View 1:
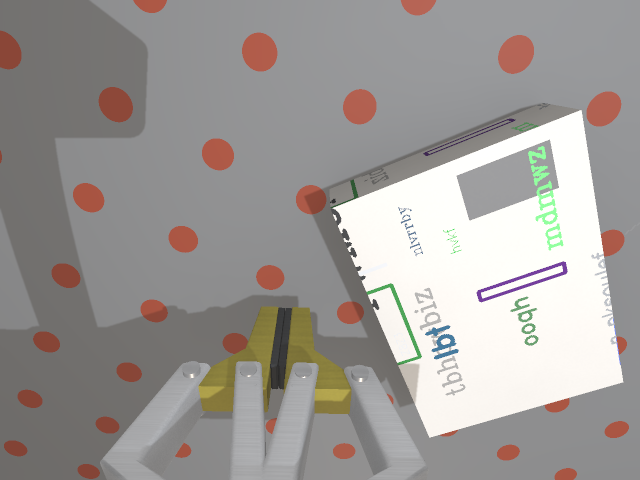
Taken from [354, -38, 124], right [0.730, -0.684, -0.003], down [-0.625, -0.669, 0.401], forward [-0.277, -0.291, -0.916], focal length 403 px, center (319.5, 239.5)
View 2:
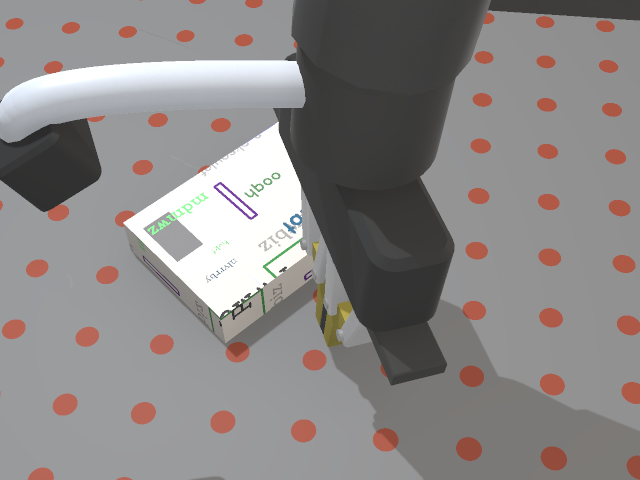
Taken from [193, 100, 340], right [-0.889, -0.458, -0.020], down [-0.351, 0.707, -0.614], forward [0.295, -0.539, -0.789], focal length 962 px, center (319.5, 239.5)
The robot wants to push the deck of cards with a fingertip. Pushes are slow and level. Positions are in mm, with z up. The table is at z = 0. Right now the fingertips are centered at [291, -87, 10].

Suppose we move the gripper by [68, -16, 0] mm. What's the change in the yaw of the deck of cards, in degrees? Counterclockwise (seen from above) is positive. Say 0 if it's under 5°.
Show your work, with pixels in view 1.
The push goes from [285, 318] to [481, 221].
In view 1, it goes mostly right.
The center of mass is at [480, 288].
The push's line passes above the center of mass.
Pushing right, above the center of mass, turns it clockwise.
Answer: -40

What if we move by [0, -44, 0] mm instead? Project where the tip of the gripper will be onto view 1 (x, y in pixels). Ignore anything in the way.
[370, 391]

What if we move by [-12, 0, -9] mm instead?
[265, 321]

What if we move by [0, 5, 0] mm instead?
[275, 309]
